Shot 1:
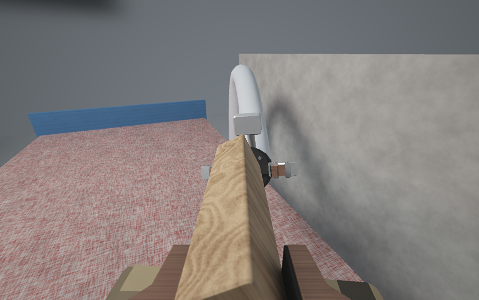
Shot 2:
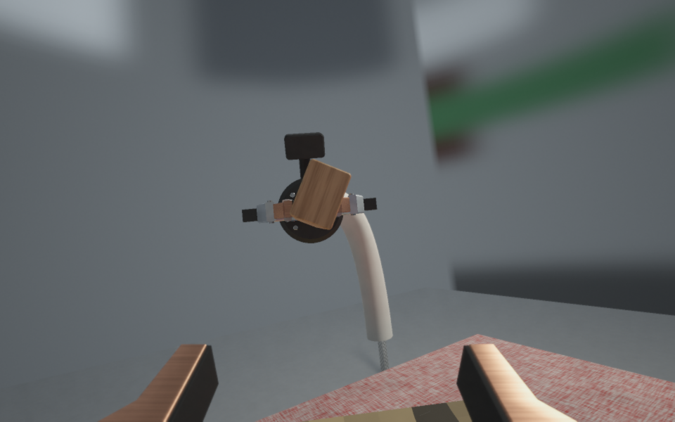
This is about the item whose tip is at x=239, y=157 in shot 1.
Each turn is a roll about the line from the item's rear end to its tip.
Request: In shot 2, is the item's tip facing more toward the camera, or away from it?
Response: Toward

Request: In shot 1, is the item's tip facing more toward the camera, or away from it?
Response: Away

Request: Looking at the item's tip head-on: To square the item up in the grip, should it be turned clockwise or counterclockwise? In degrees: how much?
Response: Counterclockwise, 26 deg
